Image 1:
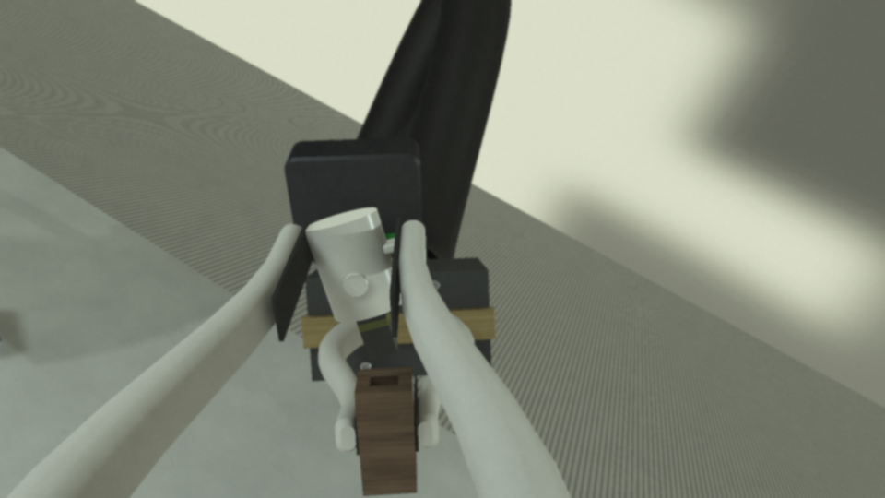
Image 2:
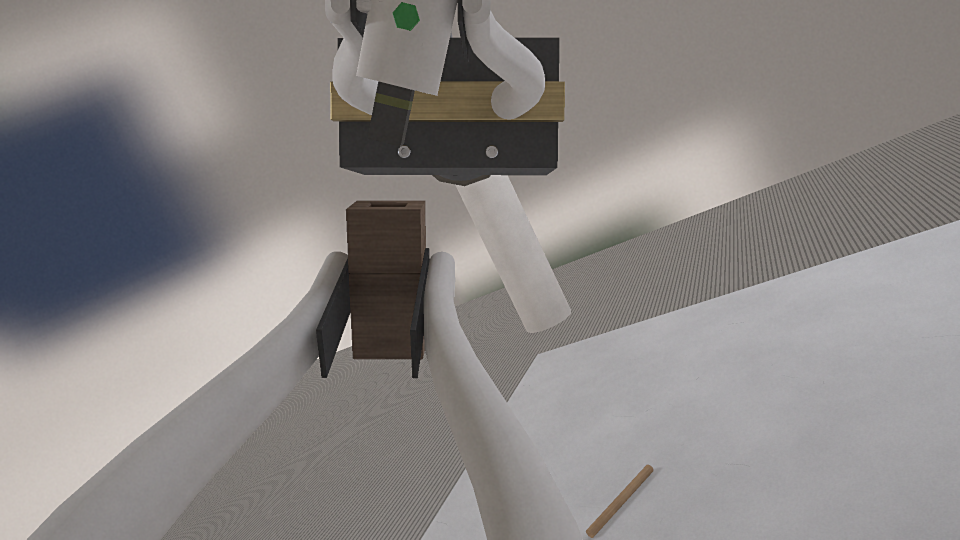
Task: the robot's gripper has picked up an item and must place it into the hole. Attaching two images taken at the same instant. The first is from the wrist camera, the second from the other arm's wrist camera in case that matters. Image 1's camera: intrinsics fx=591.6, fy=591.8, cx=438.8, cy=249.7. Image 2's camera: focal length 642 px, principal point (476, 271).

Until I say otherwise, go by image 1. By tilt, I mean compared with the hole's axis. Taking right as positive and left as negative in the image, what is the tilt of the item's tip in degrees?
13°
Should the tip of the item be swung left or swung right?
It should be swung left.
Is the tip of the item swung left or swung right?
It's swung right.
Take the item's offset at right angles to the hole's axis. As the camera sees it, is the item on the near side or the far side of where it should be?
the near side
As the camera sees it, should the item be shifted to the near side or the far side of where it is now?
the far side
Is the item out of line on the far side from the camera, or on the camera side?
On the camera side, 8.1 mm.
